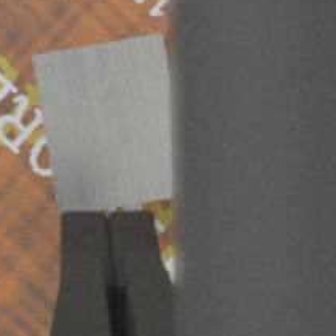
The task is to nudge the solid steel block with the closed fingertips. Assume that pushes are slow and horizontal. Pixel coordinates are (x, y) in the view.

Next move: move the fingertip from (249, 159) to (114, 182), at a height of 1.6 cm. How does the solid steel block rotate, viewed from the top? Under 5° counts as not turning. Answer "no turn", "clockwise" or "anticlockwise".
clockwise
